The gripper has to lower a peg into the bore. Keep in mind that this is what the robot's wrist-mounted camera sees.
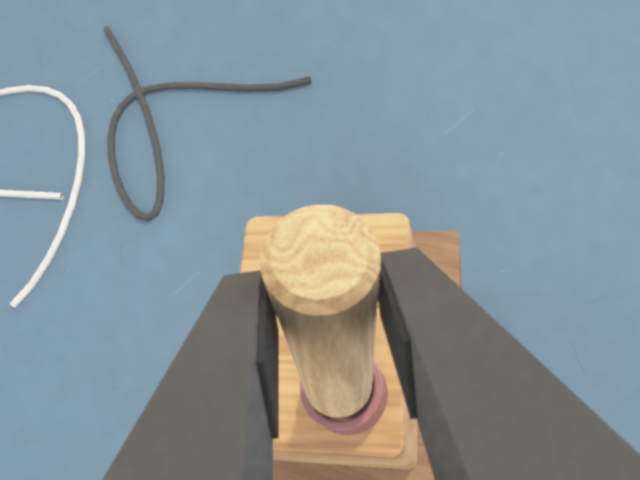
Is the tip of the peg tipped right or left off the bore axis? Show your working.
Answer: Tip at [338, 384]
50 mm back along its center line: [331, 335]
If it were straight, that would be at [296, 343]
The difference has a component of 34.3 px right
At about 4.22 px/mm, that's 34.3 / 4.22 = 8.1 mm
Its back end leans asin(8.1 / 50) = 9° that way, so its tip points left
Answer: Left
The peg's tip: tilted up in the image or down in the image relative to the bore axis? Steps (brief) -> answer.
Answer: Tip at [338, 384]
50 mm back along its center line: [331, 335]
If it were straight, that would be at [296, 343]
The difference has a component of 6.7 px up in the image
At about 4.24 px/mm, that's 6.7 / 4.24 = 1.6 mm
Its back end leans asin(1.6 / 50) = 2° that way, so its tip points down in the image
Answer: Down
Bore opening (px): [340, 386]
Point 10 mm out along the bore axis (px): [333, 380]
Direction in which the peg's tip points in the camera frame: [0.06, 0.43, 0.90]
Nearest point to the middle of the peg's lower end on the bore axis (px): [338, 384]
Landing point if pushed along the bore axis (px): [340, 386]
